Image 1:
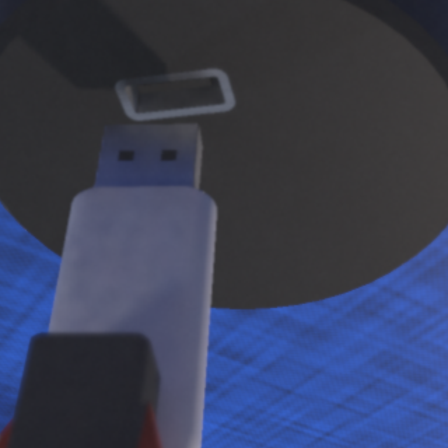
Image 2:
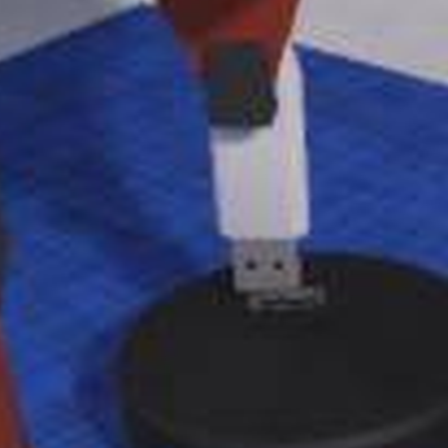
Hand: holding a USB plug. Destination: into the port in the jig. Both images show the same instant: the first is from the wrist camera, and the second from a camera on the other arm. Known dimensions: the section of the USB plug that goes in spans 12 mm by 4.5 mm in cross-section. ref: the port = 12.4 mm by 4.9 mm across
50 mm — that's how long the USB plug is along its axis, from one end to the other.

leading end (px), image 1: (154, 135)
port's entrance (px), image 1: (175, 95)
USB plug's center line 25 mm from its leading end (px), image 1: (134, 292)
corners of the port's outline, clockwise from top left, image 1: (123, 86), (217, 75), (226, 103), (135, 113)
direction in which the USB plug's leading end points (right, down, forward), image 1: [-0.02, -0.80, 0.59]
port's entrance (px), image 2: (285, 298)
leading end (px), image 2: (268, 285)
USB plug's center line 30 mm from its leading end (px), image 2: (258, 142)
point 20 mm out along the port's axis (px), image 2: (277, 206)
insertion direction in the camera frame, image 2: [0.06, 0.89, 0.45]
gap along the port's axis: 4.6 mm
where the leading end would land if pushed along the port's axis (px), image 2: (270, 306)
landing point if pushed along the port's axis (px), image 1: (158, 110)
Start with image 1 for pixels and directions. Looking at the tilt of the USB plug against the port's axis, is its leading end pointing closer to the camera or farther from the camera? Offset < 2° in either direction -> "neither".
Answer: neither
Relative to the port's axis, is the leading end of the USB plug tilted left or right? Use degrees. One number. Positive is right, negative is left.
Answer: -0.9
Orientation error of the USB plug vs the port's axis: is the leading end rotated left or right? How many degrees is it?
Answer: left, 0.9°
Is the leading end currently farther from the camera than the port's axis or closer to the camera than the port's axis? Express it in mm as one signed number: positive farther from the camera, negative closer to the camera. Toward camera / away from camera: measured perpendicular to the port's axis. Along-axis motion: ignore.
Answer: 3.3
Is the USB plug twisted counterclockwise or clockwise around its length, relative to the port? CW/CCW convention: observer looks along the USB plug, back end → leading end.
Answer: clockwise
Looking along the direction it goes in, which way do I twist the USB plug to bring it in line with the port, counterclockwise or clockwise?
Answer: Twist it 8.5° counterclockwise.
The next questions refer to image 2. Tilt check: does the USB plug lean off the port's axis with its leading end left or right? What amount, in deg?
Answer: left, 0.9°
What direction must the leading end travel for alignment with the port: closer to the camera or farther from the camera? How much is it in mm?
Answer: farther, 2.3 mm
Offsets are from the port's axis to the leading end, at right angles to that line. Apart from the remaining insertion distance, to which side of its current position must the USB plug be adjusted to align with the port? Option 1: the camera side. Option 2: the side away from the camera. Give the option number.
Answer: 2
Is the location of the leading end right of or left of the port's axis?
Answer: left
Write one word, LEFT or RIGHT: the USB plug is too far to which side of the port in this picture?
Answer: LEFT
